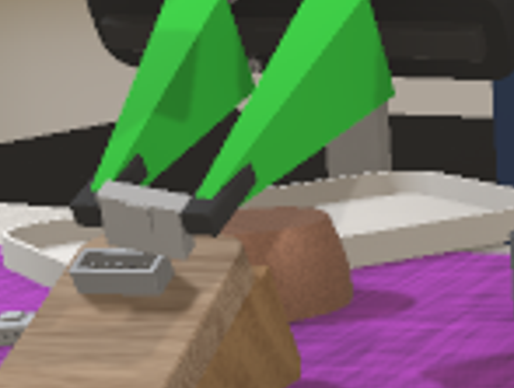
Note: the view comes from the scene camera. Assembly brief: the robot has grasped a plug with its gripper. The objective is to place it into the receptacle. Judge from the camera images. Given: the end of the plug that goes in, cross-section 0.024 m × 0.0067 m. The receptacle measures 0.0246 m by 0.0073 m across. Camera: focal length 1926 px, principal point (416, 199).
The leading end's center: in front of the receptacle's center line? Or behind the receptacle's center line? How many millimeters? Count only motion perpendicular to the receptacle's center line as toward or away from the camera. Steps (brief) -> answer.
Leading end at (151, 246), receptacle at (117, 260)
Gap along the axis ≈ 13.5 mm
Pushed straight in, it lands at (165, 283)
Its miss has a component of 38.6 px toward the viewer
Scale that way ≈ 1.95 px/mm
Offset = 38.6 / 1.95 = 19.8 mm
Answer: in front, 19.8 mm

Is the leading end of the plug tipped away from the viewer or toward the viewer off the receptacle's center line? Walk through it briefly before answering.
If it were straight, the plug would be seen about 57° from end-on
It's seen about 50° from end-on
Its tail end leans 57 - 50 = 7° toward the viewer, so its leading end points away from the viewer
Answer: away
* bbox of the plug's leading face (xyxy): [107, 231, 195, 261]
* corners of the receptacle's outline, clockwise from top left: (86, 252), (159, 253), (149, 269), (75, 268)
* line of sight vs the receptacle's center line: 57°
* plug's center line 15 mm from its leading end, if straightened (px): (134, 203)
